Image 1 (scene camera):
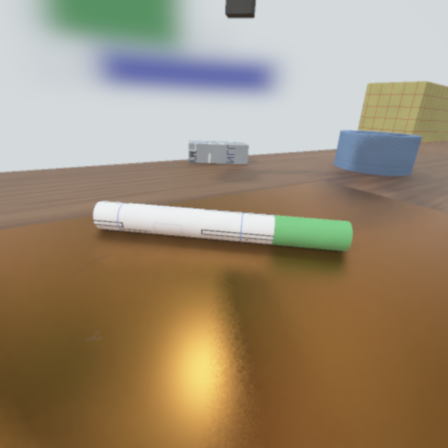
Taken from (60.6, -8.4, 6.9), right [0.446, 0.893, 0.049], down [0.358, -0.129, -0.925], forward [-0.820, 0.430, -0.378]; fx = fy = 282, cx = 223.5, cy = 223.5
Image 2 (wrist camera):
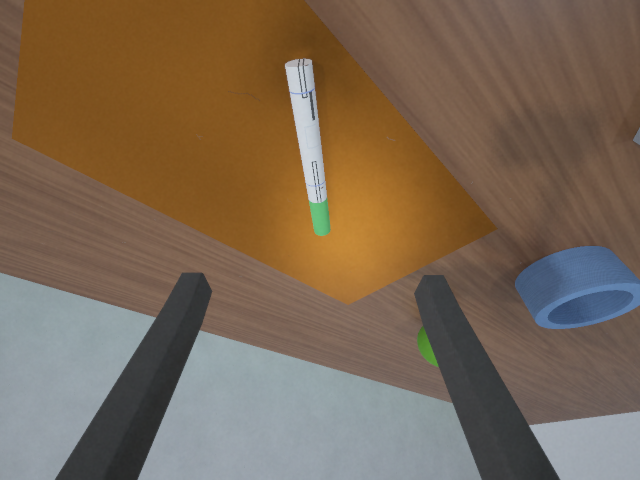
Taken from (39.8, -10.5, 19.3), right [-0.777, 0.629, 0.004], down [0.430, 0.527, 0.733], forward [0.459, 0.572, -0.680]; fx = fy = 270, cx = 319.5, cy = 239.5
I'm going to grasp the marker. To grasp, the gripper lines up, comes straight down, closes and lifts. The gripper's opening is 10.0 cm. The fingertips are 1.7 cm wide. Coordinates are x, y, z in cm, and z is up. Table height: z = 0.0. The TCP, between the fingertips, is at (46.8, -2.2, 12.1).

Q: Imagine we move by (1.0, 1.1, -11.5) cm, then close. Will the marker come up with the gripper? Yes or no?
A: Yes

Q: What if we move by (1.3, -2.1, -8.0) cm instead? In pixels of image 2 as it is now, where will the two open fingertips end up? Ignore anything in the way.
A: (202, 172) and (355, 175)

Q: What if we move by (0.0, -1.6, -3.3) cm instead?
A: (199, 216) and (389, 218)
